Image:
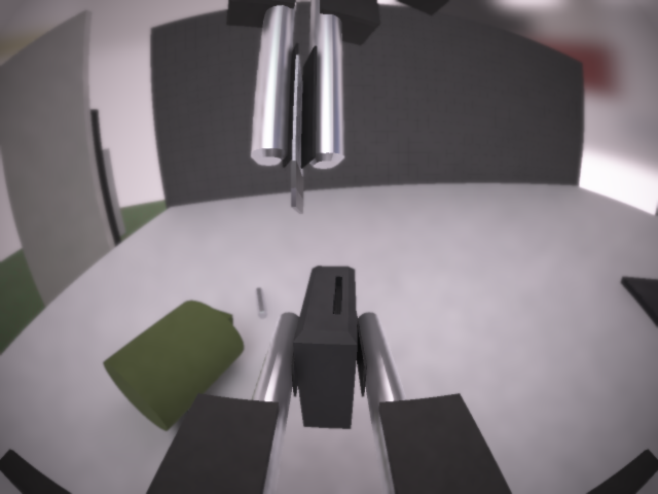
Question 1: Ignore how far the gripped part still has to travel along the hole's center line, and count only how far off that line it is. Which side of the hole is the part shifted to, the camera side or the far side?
The camera side, 7.2 mm.

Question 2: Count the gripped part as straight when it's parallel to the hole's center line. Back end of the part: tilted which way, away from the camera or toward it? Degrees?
Away from the camera, 20°

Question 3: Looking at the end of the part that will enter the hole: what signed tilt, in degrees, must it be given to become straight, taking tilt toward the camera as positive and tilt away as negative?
-20°

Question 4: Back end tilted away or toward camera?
away

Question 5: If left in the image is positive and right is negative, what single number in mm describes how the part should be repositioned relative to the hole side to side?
-10.5 mm

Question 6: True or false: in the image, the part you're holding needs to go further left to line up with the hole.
False

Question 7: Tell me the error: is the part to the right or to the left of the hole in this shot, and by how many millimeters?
To the left, 10.5 millimeters
